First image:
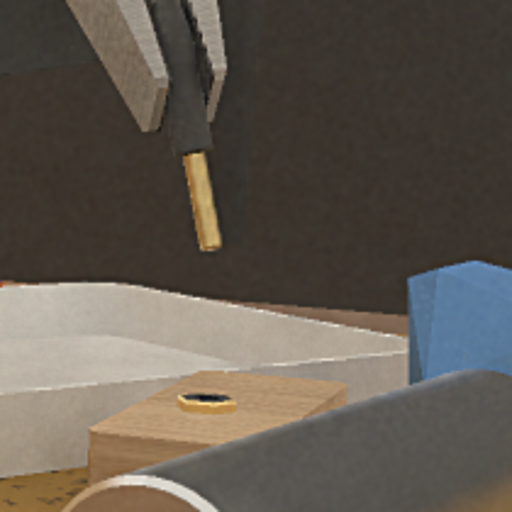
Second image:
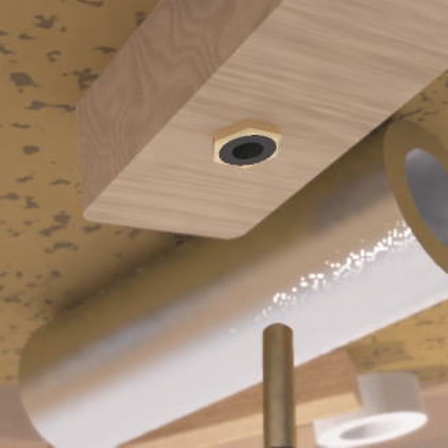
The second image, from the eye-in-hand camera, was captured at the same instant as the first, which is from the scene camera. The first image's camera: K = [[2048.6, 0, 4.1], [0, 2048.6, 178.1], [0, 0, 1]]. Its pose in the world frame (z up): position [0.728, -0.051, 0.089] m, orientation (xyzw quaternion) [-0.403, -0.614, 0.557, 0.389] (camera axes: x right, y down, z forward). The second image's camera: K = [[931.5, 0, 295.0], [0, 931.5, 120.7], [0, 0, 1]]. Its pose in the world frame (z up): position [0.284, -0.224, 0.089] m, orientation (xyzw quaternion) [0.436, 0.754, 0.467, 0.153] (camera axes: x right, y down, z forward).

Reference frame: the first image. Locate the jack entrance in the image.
(206, 397)
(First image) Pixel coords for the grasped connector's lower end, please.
(211, 250)
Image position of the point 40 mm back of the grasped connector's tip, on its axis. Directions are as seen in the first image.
(171, 34)
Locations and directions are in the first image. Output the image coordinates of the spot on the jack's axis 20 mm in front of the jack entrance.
(210, 287)
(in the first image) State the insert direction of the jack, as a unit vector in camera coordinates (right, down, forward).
[-0.03, 1.00, 0.08]
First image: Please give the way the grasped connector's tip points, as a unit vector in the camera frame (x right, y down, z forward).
[0.17, 0.98, -0.14]
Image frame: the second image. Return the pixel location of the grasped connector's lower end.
(277, 329)
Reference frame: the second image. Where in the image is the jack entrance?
(247, 150)
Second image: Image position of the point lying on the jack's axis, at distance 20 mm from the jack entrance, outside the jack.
(270, 279)
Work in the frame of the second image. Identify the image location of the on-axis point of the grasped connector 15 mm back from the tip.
(279, 437)
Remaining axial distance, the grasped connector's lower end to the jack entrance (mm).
26.8 mm
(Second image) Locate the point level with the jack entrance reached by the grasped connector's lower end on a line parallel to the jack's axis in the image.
(246, 151)
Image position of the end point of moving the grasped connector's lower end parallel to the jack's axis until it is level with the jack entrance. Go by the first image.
(206, 398)
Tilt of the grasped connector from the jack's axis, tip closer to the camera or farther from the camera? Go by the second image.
Farther
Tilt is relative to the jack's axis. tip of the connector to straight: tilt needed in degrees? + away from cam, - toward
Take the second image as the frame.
-15°
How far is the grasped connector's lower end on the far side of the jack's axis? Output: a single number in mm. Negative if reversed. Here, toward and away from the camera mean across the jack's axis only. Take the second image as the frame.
+0.3
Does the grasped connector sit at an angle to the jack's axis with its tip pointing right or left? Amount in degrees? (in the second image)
Right, 7 deg
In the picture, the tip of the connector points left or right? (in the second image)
right
